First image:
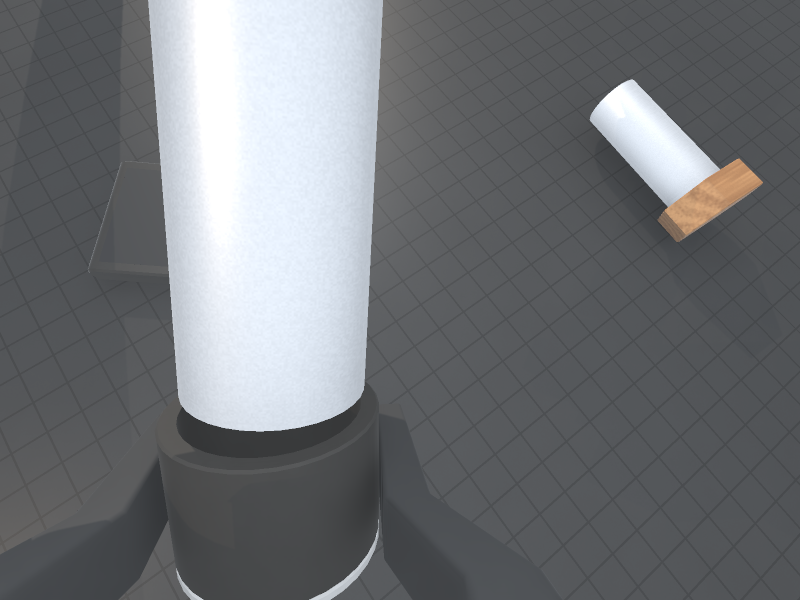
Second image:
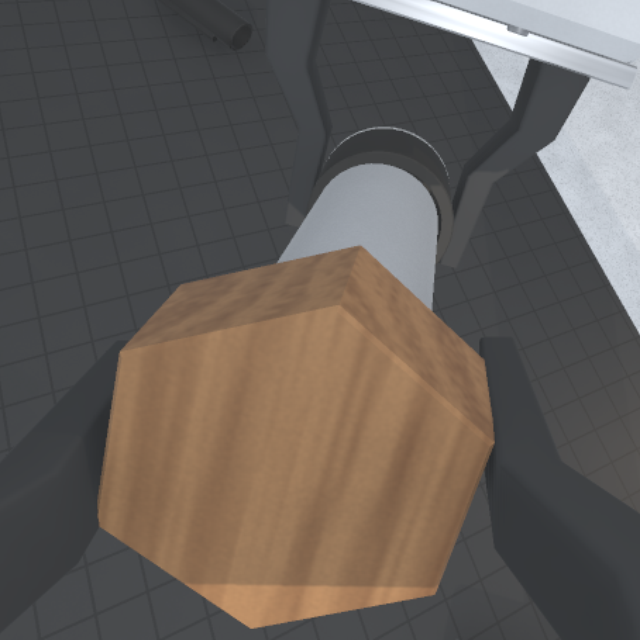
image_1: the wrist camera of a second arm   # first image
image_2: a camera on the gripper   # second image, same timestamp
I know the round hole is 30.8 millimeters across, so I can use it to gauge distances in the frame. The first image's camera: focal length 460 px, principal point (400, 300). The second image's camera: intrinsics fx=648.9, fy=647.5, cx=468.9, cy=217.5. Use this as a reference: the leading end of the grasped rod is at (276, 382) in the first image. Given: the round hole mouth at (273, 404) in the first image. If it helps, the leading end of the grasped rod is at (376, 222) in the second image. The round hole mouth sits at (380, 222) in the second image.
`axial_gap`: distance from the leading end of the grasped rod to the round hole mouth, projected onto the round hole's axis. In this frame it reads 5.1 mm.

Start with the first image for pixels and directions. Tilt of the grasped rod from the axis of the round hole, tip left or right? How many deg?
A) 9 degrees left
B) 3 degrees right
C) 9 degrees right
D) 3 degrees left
D
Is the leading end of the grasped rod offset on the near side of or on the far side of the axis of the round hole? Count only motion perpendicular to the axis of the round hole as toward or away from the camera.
near side
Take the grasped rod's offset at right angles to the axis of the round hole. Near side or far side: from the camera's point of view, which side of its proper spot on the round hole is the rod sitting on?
Near side
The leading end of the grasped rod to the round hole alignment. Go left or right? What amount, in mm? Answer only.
left, 1 mm
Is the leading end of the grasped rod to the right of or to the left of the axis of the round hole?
right
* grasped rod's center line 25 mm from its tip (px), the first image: (274, 234)
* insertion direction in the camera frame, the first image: [-0.01, 0.96, 0.28]
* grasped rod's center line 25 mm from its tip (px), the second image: (363, 264)
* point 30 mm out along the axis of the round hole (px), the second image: (372, 275)
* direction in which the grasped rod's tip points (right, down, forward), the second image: [-0.02, -0.34, 0.94]
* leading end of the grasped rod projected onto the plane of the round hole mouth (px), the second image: (378, 215)
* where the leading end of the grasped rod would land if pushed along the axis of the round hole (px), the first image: (278, 409)
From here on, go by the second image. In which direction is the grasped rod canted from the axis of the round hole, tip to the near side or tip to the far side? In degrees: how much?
0 degrees
